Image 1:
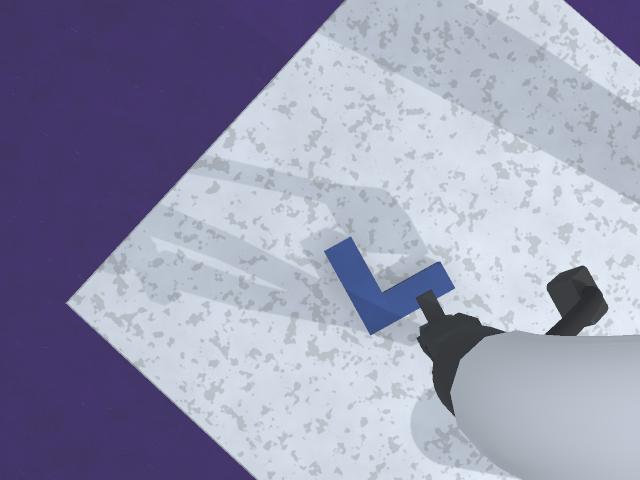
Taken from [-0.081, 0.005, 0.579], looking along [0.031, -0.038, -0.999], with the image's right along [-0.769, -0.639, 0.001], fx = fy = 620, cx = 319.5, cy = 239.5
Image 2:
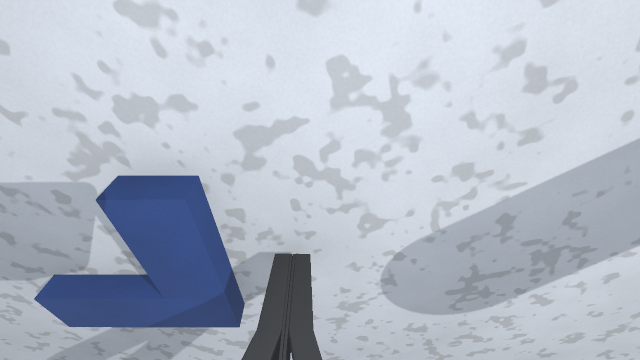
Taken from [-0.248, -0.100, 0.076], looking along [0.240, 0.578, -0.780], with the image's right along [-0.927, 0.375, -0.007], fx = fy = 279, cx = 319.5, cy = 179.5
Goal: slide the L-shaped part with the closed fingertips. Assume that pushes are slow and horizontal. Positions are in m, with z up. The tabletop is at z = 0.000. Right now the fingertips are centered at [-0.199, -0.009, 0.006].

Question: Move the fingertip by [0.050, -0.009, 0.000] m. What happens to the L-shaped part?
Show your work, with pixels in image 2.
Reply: The push goes from [293, 266] to [184, 280].
In image 2, it goes mostly left.
The center of mass is at [159, 281].
The push's line passes through the center of mass.
Pushing left, through the center of mass, slides it with almost no turn.
Answer: It slides along with almost no turn.

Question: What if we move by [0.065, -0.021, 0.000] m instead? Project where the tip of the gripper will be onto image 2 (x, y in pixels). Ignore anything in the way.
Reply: [139, 272]

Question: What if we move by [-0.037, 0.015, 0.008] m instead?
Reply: [392, 285]

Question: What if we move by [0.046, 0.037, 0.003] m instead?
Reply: [244, 327]

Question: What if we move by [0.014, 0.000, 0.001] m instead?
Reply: [265, 275]

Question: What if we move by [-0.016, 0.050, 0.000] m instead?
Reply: [363, 313]
